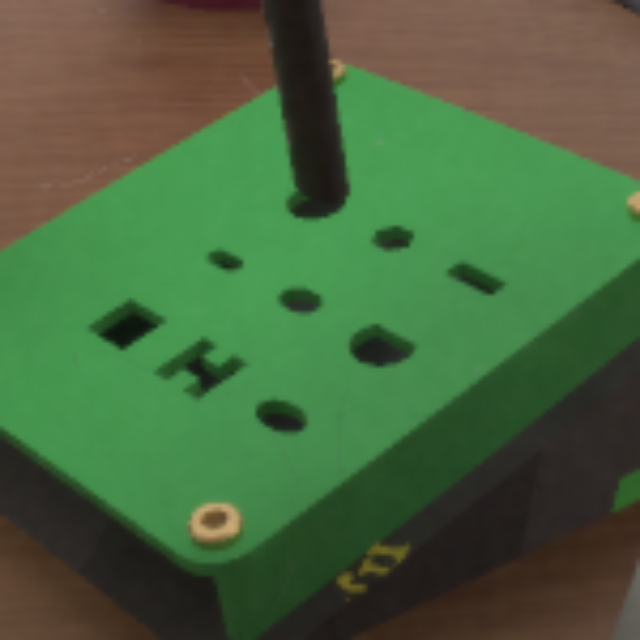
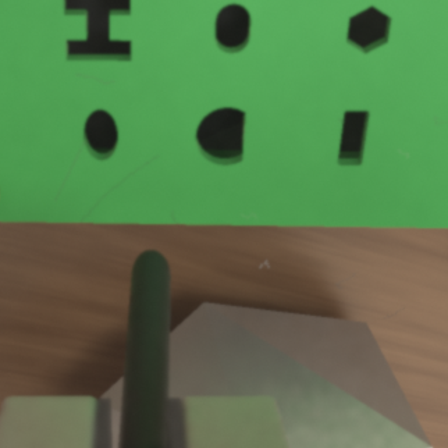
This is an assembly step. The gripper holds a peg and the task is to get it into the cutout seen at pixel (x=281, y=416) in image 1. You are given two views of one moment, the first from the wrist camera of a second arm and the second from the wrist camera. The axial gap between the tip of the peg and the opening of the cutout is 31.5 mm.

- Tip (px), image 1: (322, 190)
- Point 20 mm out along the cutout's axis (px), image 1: (259, 290)
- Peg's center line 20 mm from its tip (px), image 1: (297, 38)
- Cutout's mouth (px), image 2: (100, 135)
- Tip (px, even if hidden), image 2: (151, 274)
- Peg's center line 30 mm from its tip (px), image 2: (143, 432)
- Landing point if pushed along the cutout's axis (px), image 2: (156, 163)
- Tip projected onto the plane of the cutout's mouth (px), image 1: (351, 397)

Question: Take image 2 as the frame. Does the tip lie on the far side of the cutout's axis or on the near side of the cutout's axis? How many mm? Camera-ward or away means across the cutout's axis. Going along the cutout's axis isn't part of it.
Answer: Far side, 4 mm

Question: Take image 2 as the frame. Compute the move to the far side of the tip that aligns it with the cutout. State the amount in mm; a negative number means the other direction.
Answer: -4

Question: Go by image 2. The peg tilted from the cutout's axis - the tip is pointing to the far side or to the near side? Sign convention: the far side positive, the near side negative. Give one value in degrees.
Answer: 0
